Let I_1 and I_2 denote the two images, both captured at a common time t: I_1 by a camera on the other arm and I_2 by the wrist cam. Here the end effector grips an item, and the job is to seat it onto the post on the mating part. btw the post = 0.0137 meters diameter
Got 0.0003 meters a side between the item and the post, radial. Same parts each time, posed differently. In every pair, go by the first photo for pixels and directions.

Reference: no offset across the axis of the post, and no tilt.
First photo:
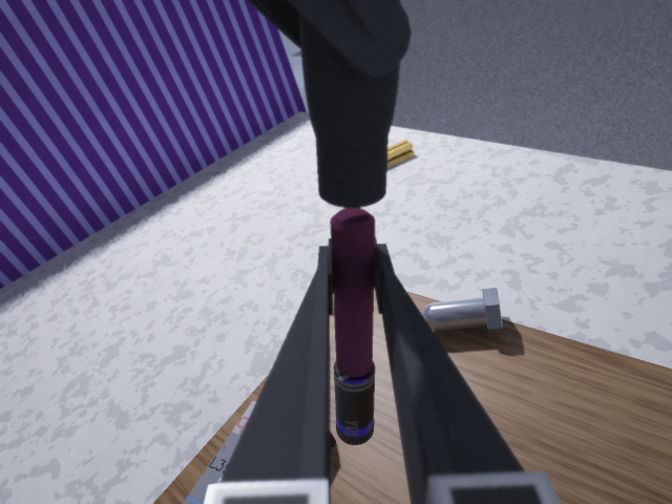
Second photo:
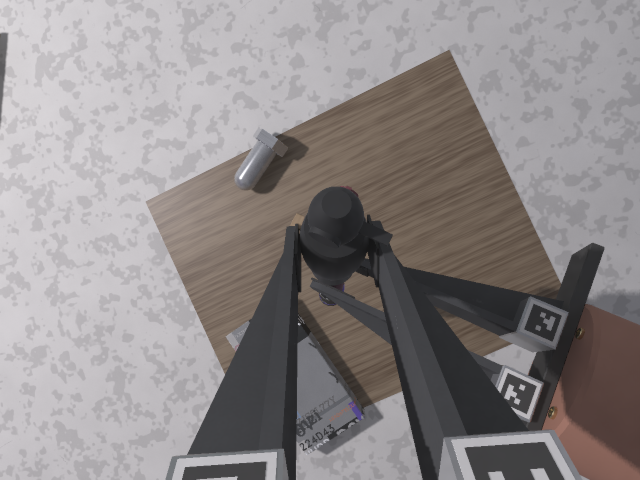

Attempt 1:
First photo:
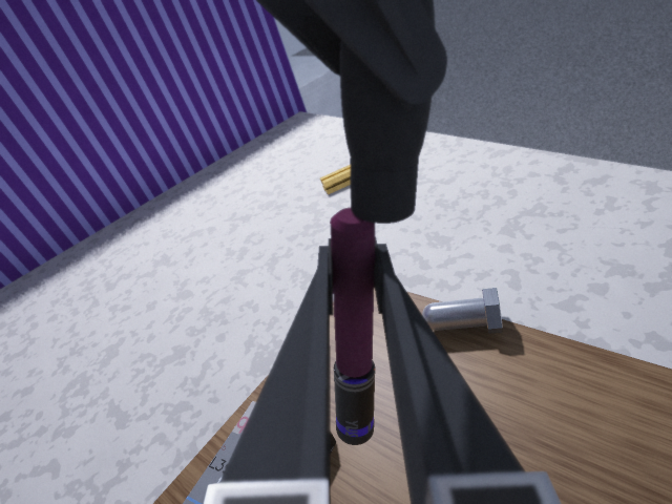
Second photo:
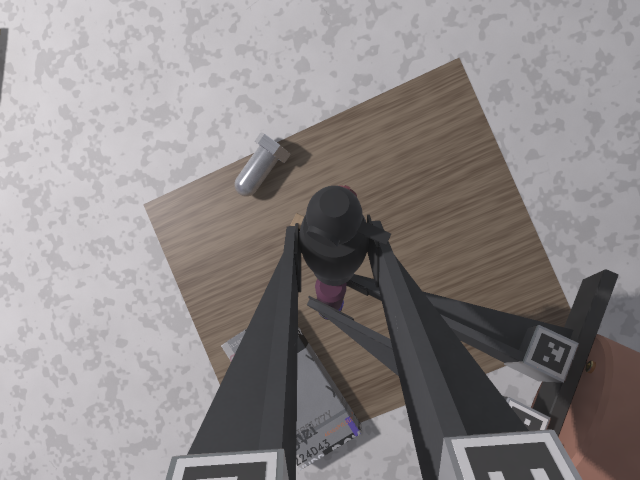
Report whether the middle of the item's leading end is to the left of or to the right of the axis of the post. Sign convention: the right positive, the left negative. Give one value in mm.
8.9
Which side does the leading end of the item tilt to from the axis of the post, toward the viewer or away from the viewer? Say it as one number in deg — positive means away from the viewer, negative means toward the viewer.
-0.9
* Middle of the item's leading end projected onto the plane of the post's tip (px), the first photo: (382,208)

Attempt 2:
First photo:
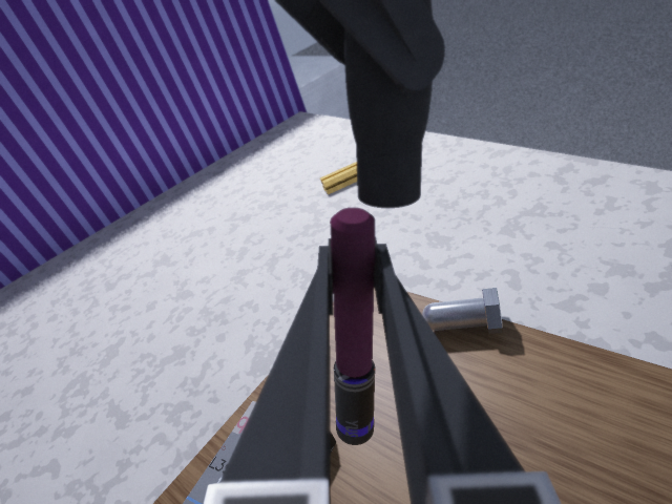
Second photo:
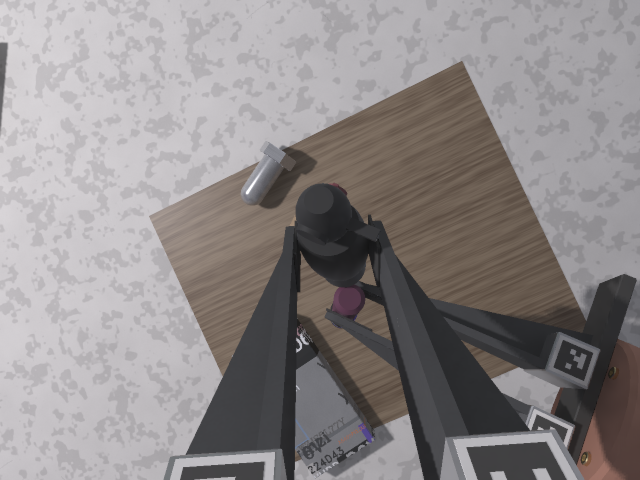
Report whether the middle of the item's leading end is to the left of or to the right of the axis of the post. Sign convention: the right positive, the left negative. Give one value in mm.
10.9
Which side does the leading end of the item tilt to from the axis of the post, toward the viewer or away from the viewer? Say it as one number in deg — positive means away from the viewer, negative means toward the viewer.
-6.3
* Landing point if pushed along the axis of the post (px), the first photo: (388,199)

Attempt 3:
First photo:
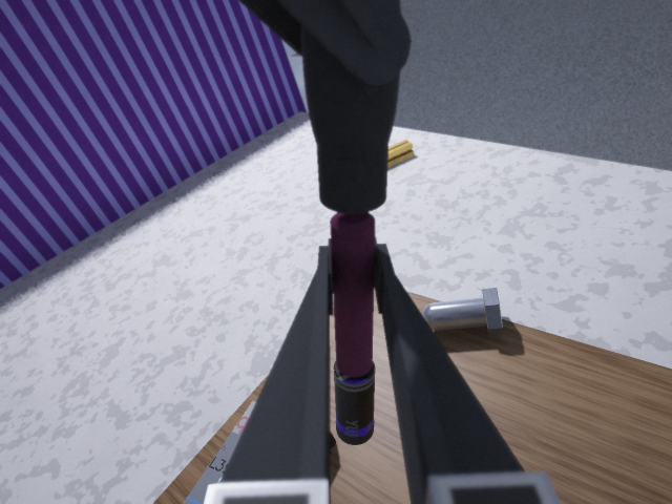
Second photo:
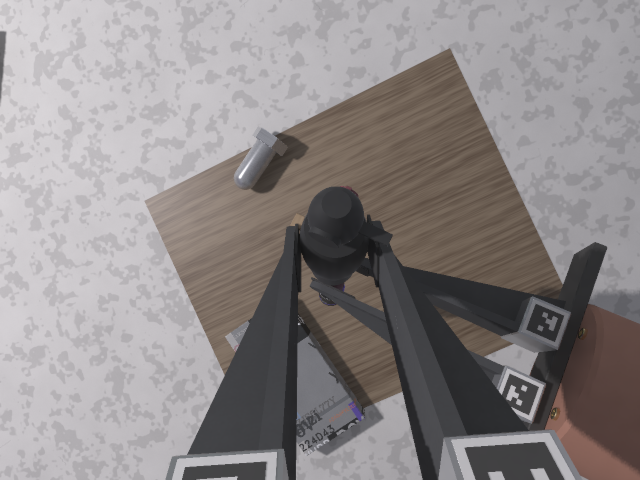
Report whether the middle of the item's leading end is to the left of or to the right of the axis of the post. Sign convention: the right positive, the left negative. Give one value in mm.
0.1
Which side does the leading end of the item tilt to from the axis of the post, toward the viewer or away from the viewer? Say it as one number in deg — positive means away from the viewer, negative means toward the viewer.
0.0
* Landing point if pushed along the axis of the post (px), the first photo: (353,214)

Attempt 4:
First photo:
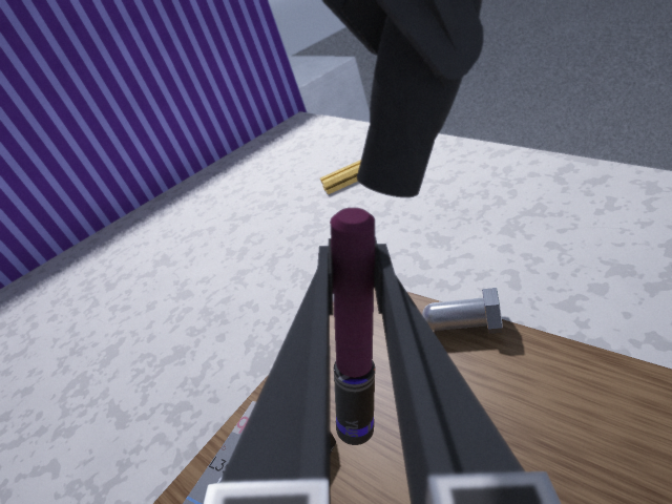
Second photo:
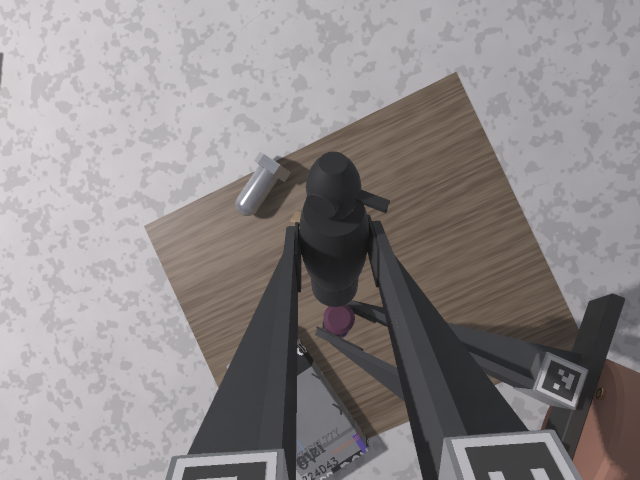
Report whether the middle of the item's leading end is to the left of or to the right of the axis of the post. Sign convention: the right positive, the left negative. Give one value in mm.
10.3
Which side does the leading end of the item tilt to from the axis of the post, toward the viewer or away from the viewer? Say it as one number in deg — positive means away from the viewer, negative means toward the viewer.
-9.0
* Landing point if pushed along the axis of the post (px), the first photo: (387,201)

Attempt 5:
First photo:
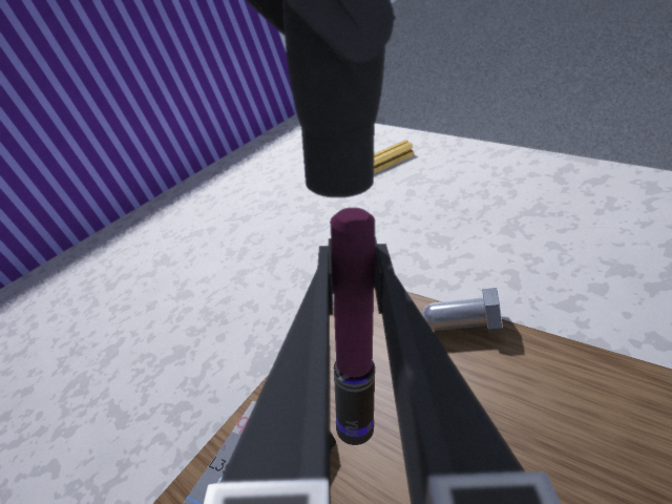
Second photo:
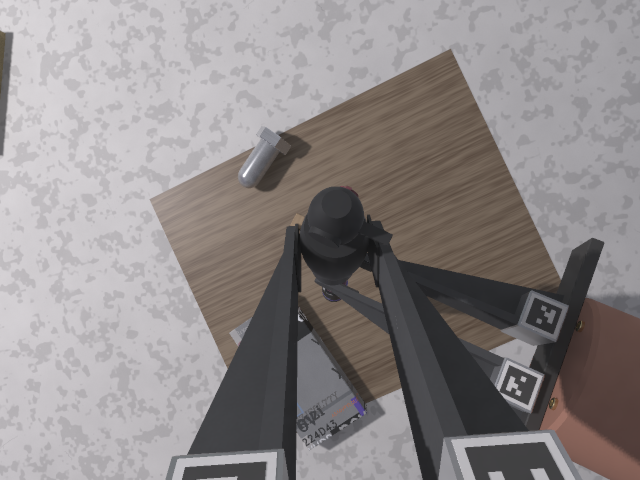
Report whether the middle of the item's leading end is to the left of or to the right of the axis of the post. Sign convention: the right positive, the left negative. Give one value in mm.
-3.6
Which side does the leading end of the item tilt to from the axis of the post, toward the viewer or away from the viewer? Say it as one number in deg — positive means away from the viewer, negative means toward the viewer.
0.0
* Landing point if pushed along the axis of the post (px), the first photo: (340,214)
